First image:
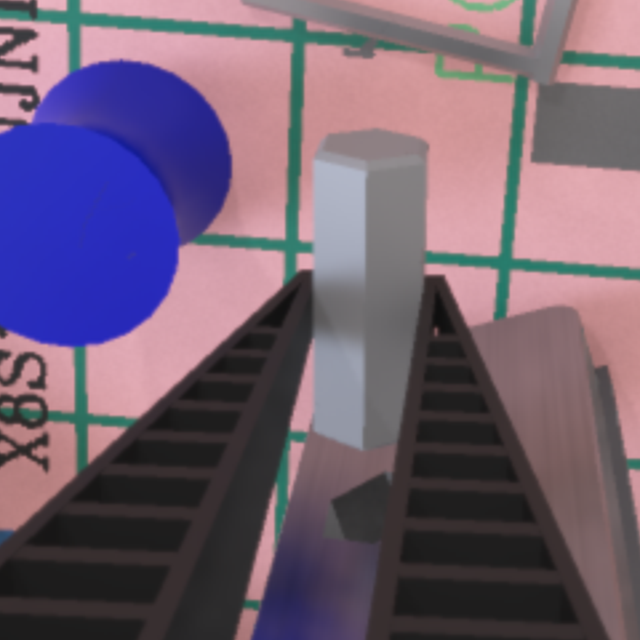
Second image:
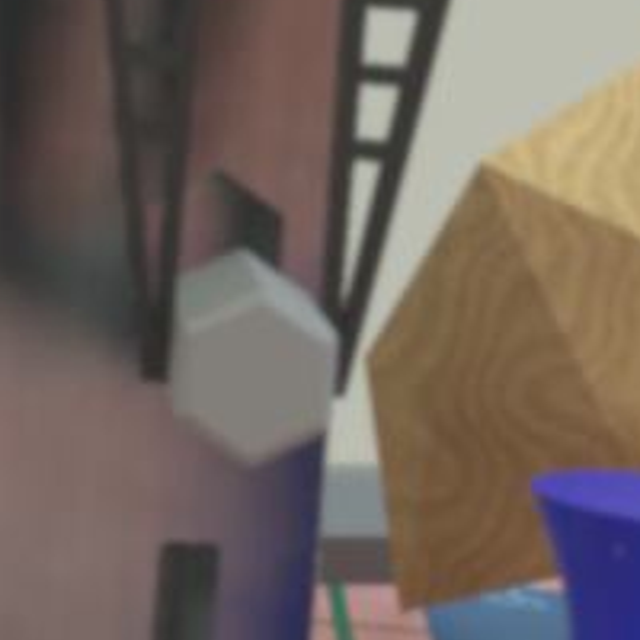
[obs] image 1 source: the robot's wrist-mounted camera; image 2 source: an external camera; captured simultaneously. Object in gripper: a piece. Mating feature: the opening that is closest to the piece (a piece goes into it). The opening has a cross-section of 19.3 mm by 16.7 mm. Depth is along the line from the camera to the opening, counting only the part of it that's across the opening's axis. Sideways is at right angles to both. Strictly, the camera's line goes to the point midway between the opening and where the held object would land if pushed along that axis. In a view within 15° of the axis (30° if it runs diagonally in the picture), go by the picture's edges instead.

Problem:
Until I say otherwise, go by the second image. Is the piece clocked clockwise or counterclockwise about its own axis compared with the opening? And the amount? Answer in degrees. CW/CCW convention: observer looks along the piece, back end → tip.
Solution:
0°
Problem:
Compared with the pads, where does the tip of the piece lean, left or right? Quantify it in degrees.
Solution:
0°
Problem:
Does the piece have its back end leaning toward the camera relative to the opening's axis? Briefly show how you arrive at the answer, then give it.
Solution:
Tip at (233, 329)
30 mm back along its center line: (249, 361)
If it were straight, that would be at (337, 369)
The difference has a component of 80.5 px toward the camera
At about 8.9 px/mm, that's 80.5 / 8.9 = 9.0 mm
Its back end leans asin(9.0 / 30) = 17° that way, so its tip points away from the camera
Answer: Yes
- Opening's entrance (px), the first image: (379, 505)
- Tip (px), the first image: (368, 424)
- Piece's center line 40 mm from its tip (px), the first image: (371, 176)
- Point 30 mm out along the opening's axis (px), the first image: (317, 329)
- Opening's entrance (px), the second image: (213, 254)
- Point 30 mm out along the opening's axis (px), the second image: (313, 289)
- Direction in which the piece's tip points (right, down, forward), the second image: [-0.02, 0.09, 1.00]
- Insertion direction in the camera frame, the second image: [-0.32, 0.06, 0.94]
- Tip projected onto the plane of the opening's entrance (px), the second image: (202, 317)
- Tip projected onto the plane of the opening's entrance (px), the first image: (388, 479)
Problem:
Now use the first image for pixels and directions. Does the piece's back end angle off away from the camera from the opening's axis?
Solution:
No
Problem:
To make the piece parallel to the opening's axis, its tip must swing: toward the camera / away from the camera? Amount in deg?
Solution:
Toward, 5°
